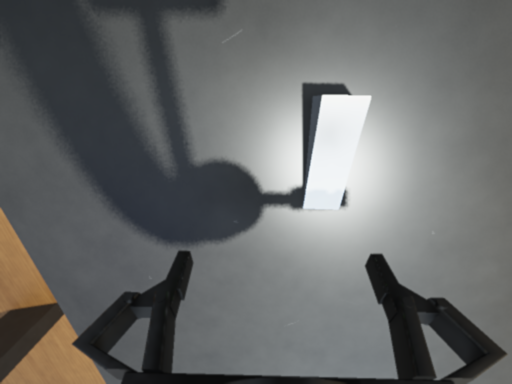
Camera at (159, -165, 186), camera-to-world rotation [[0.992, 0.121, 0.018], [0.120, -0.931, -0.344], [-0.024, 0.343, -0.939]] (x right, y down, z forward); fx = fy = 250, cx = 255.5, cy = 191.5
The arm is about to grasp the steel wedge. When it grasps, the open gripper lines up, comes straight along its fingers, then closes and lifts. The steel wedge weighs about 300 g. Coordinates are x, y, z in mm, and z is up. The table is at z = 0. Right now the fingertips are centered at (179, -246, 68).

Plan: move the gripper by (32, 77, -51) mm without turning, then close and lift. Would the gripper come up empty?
No
